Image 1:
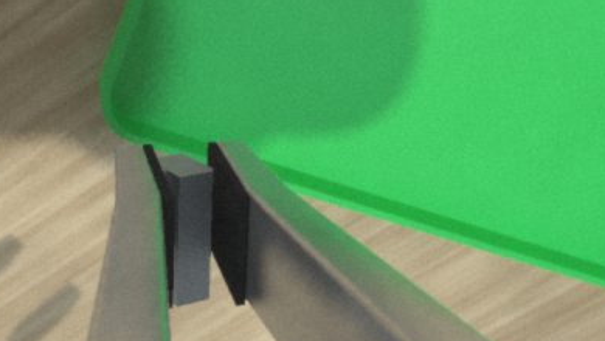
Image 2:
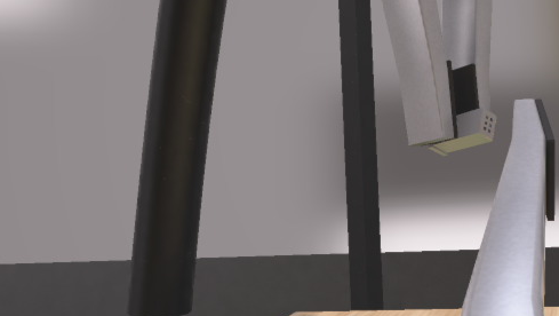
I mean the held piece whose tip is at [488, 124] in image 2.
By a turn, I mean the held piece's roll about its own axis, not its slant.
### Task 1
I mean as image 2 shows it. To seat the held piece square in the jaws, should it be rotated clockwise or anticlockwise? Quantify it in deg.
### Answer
23.0 degrees anticlockwise
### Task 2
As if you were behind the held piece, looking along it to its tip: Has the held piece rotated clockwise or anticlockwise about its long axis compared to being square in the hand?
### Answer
Anticlockwise
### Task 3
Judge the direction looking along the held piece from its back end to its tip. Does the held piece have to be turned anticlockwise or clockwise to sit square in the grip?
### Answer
Clockwise
